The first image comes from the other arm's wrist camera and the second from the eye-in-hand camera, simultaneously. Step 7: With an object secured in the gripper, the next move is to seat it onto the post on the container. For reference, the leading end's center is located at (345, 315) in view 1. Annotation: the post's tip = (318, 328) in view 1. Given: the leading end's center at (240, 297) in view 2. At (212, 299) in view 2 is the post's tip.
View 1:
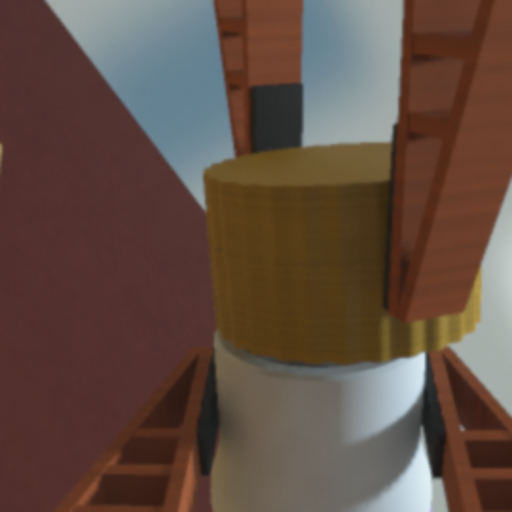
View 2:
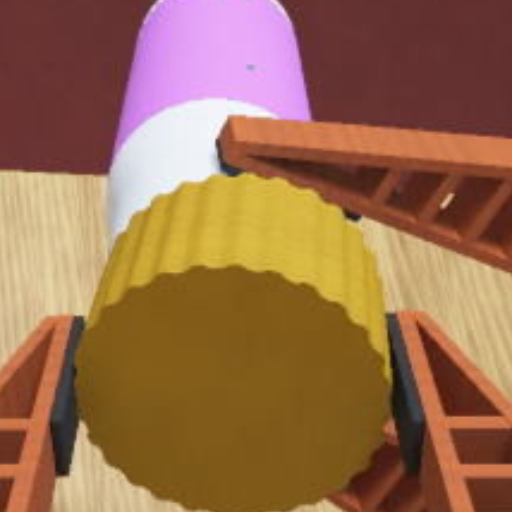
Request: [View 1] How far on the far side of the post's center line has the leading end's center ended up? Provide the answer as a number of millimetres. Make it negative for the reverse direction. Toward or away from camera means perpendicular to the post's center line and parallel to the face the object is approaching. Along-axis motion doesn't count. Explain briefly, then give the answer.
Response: View 1: leading end at (345, 315), post at (318, 328)
View 2: leading end at (240, 297), post at (212, 299)
Let g be the gap along the axis, d the offset away from view 1's camera, and s the offset to the right in view 1
s ≈ 4.2 mm
In view 1 it looks 2.1 mm out along the axis: 0.91 g + 0.41 d - 0.01 s = 2.1
In view 2 it looks 4.1 mm across the axis (right is positive): -0.89 d + 0.45 s = 4.1
Solving: g = 3.5 mm, d = -2.5 mm
Answer: -2.5

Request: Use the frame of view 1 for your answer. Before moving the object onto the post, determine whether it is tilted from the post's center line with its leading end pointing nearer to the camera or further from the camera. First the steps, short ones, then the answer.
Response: If it were straight, the object would be seen about 67° from end-on
It's seen about 71° from end-on
Its tail end leans 71 - 67 = 4° further from the camera, so its leading end points nearer to the camera
Answer: Nearer

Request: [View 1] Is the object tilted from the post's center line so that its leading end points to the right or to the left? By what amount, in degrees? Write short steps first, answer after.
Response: Leading end at (345, 315)
20 mm back along its center line: (341, 187)
If it were straight, that would be at (346, 189)
The difference has a component of 5.3 px to the left
At about 6.85 px/mm, that's 5.3 / 6.85 = 0.8 mm
Its tail end leans asin(0.8 / 20) = 2° that way, so its leading end points to the right
Answer: Right, 2°

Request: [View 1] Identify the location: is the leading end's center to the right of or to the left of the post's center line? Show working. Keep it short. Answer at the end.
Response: Leading end at (345, 315), post at (318, 328)
Gap along the axis ≈ 3.4 mm
Pushed straight on, it lands at (345, 335)
Its miss has a component of 26.7 px to the right
Scale that way ≈ 6.31 px/mm
Offset = 26.7 / 6.31 = 4.2 mm
Answer: Right

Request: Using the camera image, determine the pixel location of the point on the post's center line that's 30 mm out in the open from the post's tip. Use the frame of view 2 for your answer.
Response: (210, 430)

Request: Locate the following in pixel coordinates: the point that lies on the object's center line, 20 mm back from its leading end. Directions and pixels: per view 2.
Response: (230, 381)

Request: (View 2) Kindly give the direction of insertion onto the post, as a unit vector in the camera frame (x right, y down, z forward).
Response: [0.06, -0.52, 0.85]

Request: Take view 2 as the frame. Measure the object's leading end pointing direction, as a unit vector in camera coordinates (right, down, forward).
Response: [0.14, -0.52, 0.84]

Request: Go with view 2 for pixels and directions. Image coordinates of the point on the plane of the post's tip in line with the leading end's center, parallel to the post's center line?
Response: (240, 285)
